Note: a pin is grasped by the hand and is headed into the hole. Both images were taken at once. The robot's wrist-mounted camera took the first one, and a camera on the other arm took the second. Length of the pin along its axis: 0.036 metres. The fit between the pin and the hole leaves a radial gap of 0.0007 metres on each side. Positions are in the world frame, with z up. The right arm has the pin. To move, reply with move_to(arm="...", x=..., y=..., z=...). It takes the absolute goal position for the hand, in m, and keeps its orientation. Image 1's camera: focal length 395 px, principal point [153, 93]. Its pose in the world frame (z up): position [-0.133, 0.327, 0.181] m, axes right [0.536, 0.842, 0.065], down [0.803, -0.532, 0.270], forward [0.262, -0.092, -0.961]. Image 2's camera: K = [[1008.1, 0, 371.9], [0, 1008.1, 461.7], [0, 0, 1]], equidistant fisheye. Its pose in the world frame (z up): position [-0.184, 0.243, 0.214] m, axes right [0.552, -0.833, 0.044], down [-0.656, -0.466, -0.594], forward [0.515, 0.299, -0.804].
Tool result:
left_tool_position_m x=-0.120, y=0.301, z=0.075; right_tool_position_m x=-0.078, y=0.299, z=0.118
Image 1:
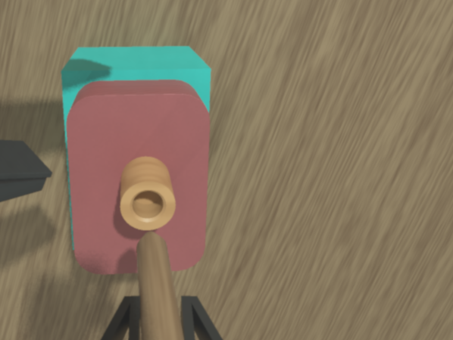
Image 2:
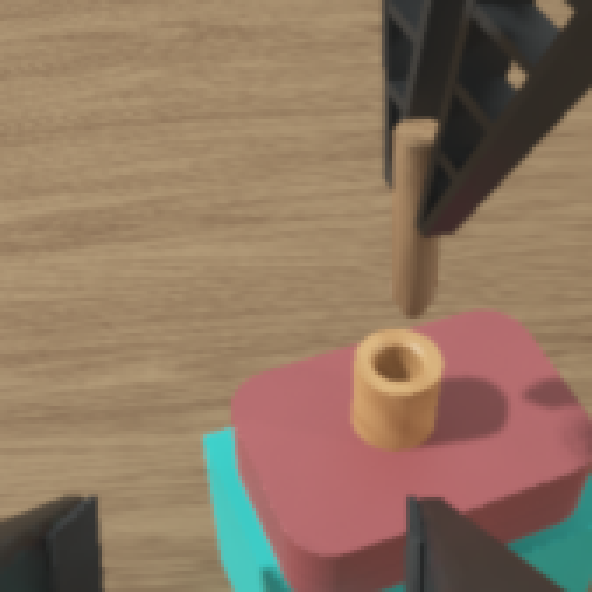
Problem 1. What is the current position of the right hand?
x=-0.078, y=0.299, z=0.118
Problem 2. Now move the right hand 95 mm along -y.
move_to(arm="right", x=-0.078, y=0.204, z=0.118)
